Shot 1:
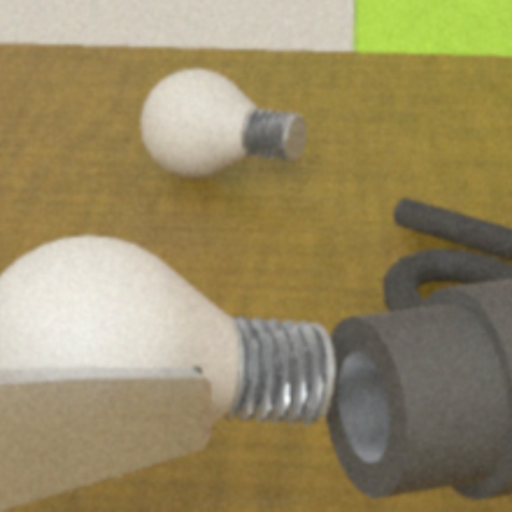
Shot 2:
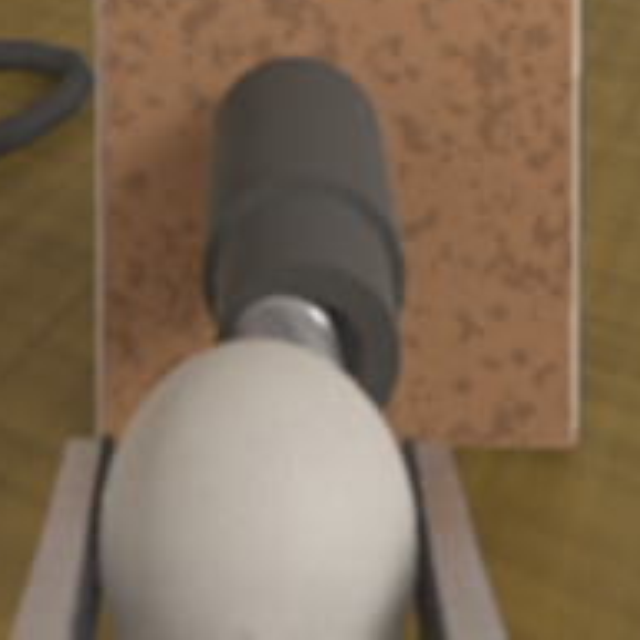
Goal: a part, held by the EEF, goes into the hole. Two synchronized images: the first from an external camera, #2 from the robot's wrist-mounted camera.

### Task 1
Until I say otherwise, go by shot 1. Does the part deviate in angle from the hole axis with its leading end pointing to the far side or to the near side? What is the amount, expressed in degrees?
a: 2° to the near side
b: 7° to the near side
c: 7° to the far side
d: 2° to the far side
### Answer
a

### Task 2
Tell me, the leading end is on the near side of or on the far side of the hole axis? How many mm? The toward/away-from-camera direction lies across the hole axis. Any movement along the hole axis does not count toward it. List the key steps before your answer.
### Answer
Shot 1: leading end at (316, 374), hole at (363, 407)
Shot 2: leading end at (284, 353), hole at (307, 355)
Let g be the gap along the axis, d the offset away from shot 1's camera, and s the offset downward in shot 1
s ≈ -4.4 mm
In shot 1 it looks 4.7 mm out along the axis: 0.89 g + 0.45 d = 4.7
In shot 2 it looks -2.4 mm across the axis (right is positive): -0.94 d + 0.33 s = -2.4
Solving: g = 4.8 mm, d = 1.0 mm
Answer: far side, 1.0 mm

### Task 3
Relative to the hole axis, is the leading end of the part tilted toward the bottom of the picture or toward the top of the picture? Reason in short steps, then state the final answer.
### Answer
Leading end at (316, 374)
30 mm back along its center line: (68, 355)
If it were straight, that would be at (74, 407)
The difference has a component of 51.7 px toward the top of the picture
At about 9.15 px/mm, that's 51.7 / 9.15 = 5.7 mm
Its rear end leans asin(5.7 / 30) = 11° that way, so its leading end points toward the bottom of the picture
Answer: down
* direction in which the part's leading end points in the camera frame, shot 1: [0.95, 0.12, 0.29]
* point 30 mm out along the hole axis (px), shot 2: (321, 604)
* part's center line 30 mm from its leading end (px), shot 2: (254, 550)
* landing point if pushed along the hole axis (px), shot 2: (283, 322)
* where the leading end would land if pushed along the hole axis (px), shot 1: (353, 369)
